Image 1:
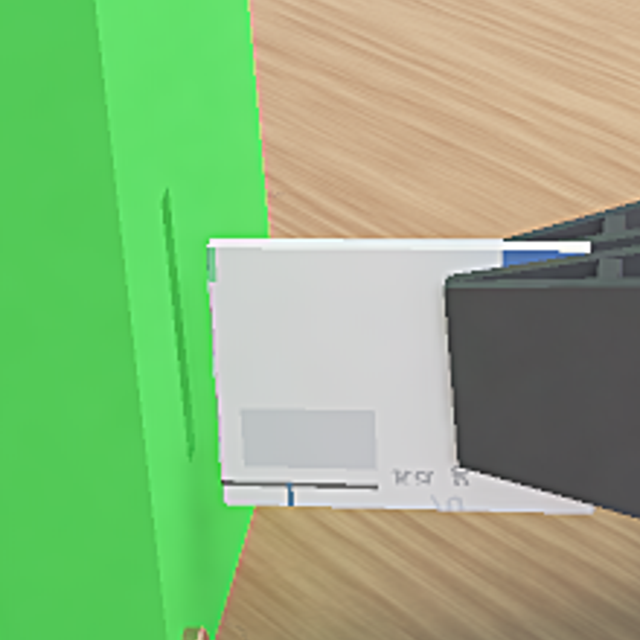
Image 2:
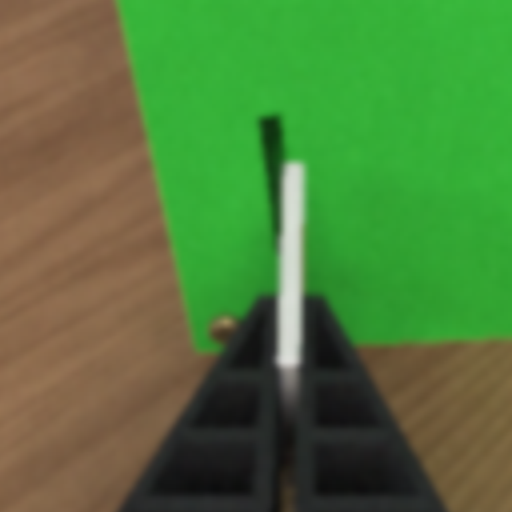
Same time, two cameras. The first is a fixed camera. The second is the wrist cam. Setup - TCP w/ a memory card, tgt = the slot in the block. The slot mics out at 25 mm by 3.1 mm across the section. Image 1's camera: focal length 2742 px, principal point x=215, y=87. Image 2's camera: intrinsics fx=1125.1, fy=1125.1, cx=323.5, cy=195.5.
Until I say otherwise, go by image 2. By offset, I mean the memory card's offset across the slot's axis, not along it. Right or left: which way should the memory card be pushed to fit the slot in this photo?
It should be pushed to the left.
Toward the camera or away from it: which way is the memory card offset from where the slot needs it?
Away
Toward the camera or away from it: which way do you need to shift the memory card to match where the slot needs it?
Toward
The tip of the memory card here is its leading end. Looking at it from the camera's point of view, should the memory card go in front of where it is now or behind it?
front
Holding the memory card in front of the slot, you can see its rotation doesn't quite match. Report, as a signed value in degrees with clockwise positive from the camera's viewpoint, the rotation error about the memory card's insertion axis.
+4 degrees
